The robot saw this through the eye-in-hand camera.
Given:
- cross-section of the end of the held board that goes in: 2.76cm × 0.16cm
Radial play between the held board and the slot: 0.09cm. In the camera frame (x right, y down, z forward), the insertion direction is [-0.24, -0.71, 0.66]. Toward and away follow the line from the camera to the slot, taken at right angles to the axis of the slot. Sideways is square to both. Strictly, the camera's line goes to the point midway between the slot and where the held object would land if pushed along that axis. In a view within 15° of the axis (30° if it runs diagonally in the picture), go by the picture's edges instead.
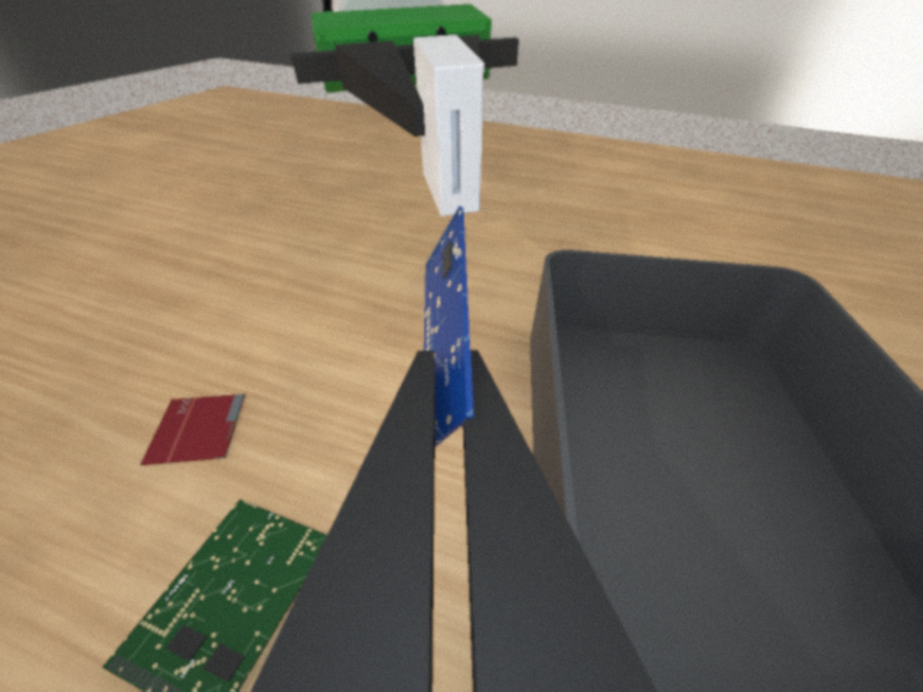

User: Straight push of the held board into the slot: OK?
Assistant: No. Tilt the held board's tail end 15 deg right and 6 deg closer to the camera, pivoting on its tip. Roll it 24 deg counterclockwise, as seen from its tail end. Shift the held board 15.5 mm right and 7.4 mm closer to the camera. Then push it straight in.
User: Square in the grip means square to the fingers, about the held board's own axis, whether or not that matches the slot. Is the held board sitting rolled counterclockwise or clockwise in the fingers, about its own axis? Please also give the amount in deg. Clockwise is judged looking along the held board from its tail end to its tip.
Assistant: clockwise, 24 deg
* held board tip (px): (443, 237)
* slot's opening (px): (456, 154)
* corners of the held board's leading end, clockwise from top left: (458, 205), (463, 206), (429, 265), (425, 264)
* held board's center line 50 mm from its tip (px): (444, 375)
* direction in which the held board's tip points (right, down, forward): [-0.03, -0.85, 0.53]
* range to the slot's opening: 16.6 cm
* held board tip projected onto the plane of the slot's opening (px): (425, 193)
